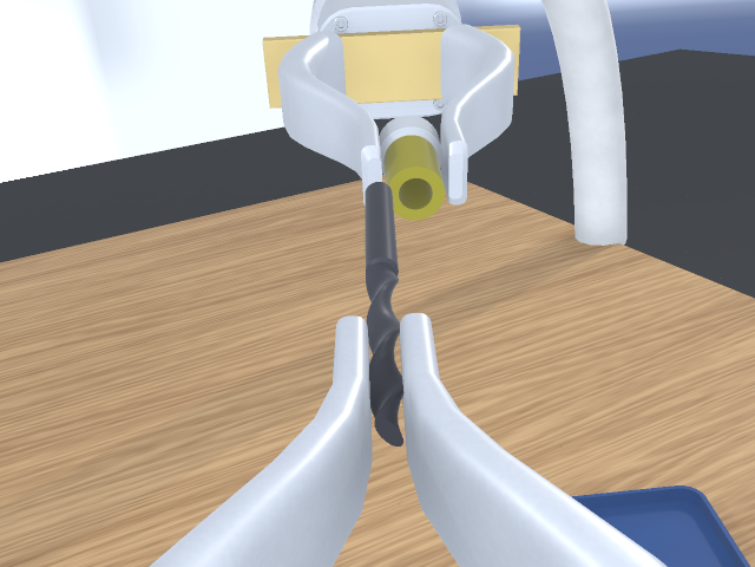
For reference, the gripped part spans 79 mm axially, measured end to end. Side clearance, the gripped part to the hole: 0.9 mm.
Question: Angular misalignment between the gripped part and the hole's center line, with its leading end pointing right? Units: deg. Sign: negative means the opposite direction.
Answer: 0
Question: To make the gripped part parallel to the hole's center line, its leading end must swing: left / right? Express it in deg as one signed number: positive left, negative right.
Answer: 0
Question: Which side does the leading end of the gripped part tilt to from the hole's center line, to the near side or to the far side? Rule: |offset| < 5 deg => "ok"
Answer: ok
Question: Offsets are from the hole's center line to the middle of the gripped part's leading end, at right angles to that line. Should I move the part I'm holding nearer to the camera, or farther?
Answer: I should move it farther.
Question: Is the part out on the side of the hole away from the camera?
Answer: No
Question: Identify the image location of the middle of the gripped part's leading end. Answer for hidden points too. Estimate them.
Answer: (378, 193)
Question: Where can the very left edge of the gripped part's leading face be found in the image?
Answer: (367, 194)
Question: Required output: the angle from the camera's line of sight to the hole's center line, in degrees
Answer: 24 deg
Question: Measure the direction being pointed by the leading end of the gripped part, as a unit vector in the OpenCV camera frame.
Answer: [-0.02, -0.51, 0.86]
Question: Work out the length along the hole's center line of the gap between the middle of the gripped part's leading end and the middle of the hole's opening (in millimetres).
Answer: 5.3 mm
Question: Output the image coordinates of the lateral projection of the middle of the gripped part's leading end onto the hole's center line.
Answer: (417, 203)
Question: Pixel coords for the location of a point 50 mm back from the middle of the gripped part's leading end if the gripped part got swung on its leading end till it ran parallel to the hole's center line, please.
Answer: (384, 313)
